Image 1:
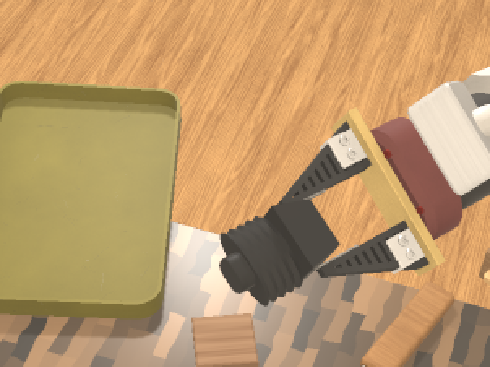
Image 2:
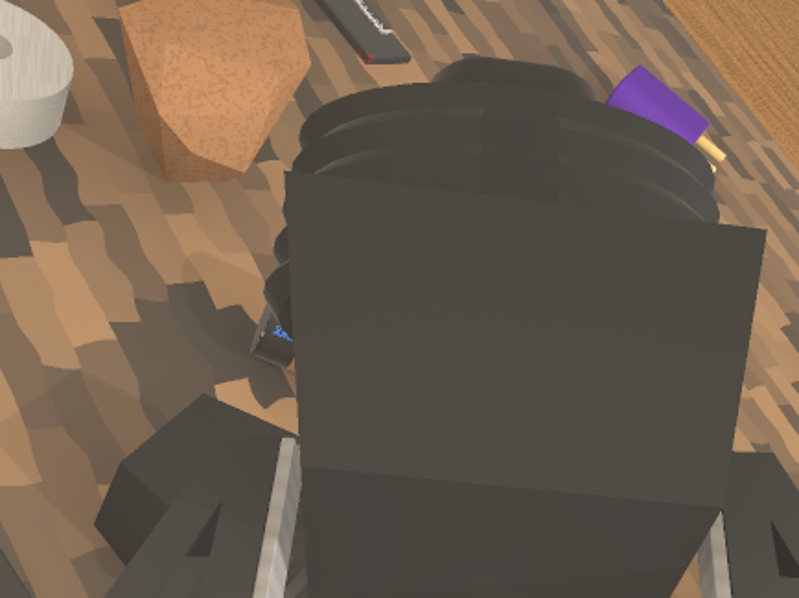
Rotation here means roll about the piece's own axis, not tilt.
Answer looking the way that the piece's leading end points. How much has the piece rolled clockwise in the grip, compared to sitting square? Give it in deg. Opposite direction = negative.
+6
